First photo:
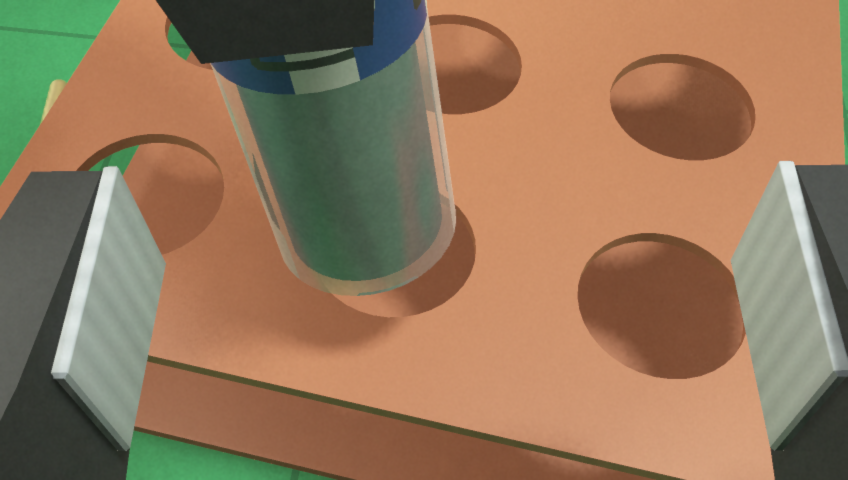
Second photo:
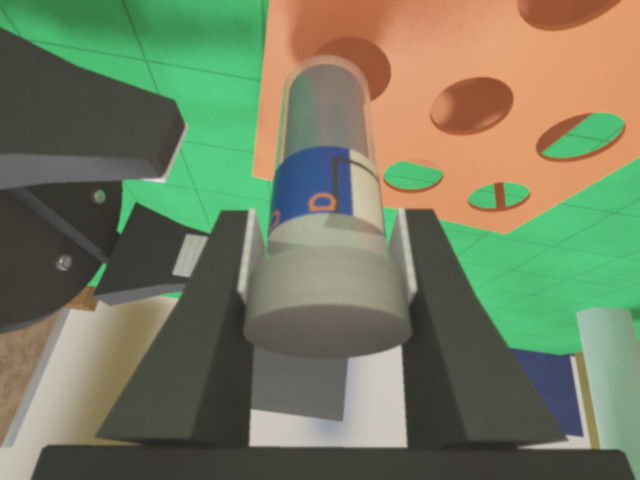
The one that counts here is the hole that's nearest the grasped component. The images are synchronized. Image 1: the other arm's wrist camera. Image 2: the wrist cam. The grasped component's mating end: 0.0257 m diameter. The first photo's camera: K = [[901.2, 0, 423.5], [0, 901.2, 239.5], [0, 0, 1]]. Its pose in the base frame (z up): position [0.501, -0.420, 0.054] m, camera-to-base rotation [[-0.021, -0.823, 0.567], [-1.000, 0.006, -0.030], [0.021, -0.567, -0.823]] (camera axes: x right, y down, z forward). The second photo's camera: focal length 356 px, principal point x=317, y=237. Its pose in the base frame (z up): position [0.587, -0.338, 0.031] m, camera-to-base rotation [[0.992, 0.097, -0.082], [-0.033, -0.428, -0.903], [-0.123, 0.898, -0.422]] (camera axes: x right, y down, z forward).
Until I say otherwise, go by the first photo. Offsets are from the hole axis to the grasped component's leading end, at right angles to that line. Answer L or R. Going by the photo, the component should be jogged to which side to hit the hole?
R
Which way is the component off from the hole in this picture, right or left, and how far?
Left, 3.9 mm
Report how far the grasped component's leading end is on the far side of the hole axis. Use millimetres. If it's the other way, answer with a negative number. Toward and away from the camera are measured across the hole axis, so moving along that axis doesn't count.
-6.1
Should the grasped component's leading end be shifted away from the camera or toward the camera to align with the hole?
Away
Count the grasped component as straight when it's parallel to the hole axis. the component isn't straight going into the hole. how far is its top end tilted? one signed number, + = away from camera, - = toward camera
+7°
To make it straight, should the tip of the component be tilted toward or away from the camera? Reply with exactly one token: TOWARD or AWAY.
AWAY
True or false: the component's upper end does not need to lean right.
false
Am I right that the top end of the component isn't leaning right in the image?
Yes
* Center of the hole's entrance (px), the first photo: x=394, y=246
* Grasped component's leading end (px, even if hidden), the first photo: x=367, y=229
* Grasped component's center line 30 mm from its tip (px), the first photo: x=325, y=62
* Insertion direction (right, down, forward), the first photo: [-0.02, 0.57, 0.82]
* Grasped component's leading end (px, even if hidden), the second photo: x=325, y=95
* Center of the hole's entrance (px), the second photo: x=349, y=75
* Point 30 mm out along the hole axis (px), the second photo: x=340, y=149
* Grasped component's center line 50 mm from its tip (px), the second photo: x=326, y=235
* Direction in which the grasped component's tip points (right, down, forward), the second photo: [0.01, -0.84, 0.55]
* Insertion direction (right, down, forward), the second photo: [0.12, -0.90, 0.42]
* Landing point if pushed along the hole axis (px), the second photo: x=330, y=63
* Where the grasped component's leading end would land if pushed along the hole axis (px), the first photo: x=370, y=279
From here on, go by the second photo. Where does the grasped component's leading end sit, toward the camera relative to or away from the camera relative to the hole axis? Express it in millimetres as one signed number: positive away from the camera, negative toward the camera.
-3.1
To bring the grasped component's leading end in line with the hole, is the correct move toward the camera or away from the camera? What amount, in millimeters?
Away, 3.1 mm
